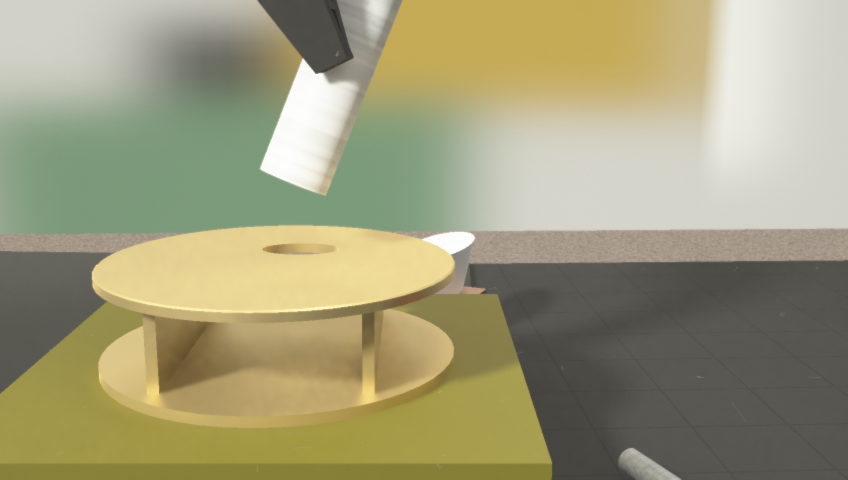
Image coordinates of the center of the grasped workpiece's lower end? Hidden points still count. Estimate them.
[292, 181]
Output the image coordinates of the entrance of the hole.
[300, 248]
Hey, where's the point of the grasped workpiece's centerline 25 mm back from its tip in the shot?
[325, 99]
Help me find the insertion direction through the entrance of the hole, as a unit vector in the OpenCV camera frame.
[-0.01, 0.98, 0.21]
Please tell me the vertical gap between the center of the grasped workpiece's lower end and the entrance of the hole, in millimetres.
20.7 mm
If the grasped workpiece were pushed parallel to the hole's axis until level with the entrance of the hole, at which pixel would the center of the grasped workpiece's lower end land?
[294, 252]
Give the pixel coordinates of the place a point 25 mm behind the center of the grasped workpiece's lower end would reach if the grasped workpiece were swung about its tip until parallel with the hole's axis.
[290, 93]
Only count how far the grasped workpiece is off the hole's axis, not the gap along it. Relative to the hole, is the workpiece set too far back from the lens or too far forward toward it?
Too far forward toward the lens, 4.9 mm.
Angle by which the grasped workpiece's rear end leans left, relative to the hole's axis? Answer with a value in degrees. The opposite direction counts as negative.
-22
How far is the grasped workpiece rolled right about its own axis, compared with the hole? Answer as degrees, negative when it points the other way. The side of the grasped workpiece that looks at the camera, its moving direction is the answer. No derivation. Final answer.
-17
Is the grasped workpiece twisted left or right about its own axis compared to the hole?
left
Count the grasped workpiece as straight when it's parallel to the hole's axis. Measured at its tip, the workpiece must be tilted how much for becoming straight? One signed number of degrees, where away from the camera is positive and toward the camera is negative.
+5°
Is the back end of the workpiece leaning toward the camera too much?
No
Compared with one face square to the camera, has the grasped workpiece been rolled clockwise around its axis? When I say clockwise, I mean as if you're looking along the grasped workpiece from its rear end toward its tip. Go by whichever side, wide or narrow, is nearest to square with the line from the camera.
yes
